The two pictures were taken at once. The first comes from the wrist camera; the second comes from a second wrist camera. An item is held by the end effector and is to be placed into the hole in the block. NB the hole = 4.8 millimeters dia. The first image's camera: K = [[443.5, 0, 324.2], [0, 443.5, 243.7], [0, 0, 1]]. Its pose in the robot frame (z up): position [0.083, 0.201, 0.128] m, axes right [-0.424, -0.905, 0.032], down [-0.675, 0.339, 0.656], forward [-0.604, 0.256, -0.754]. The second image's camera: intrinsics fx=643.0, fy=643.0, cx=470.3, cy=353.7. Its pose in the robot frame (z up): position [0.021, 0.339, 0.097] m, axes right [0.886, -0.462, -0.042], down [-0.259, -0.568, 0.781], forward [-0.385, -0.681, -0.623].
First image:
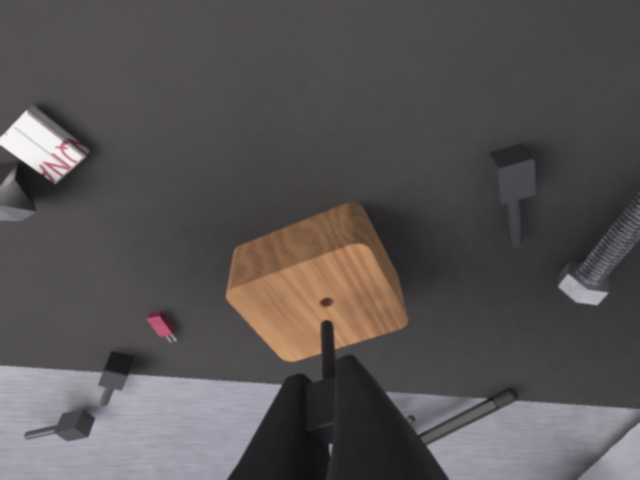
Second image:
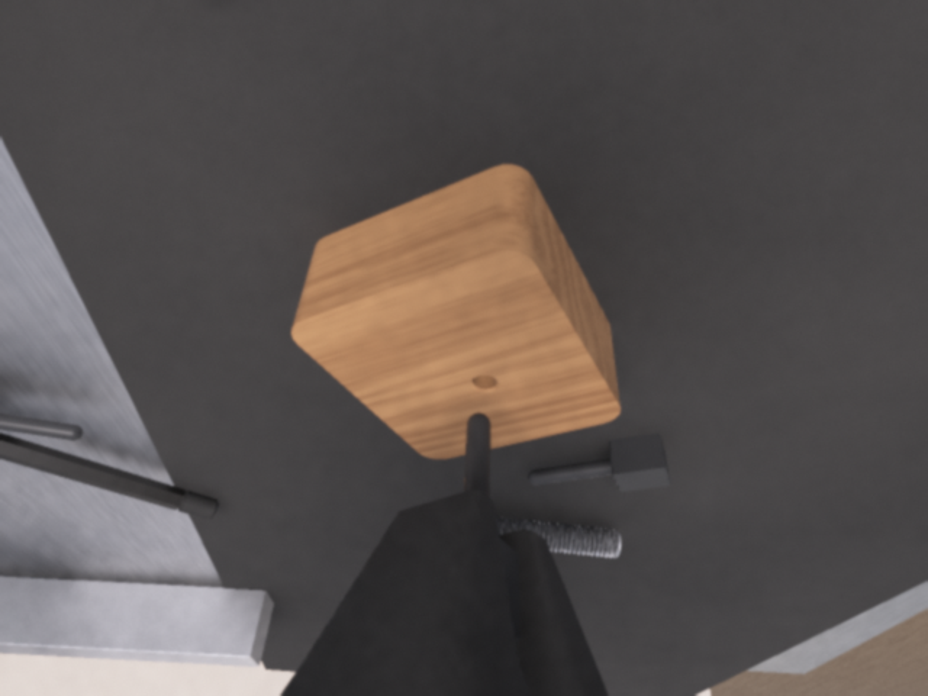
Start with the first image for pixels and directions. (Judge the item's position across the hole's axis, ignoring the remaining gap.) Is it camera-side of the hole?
No.
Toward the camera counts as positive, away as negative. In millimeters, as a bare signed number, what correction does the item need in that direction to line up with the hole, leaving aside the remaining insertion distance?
0.8
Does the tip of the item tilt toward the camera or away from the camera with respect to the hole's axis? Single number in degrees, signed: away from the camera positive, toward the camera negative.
+1
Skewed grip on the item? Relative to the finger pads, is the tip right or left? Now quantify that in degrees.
1° left
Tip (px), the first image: [326, 321]
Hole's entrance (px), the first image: [327, 303]
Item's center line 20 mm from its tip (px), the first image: [329, 371]
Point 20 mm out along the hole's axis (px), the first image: [329, 350]
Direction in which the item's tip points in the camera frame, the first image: [-0.04, -0.65, 0.76]
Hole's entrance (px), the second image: [484, 384]
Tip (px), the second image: [479, 414]
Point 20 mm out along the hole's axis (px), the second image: [481, 474]
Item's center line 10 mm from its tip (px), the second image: [477, 461]
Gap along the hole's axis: 7.6 mm
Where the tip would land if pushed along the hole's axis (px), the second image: [480, 382]
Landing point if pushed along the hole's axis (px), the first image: [325, 304]
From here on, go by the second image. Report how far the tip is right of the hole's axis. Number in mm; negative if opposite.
-0.9
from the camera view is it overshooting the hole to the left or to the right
to the left
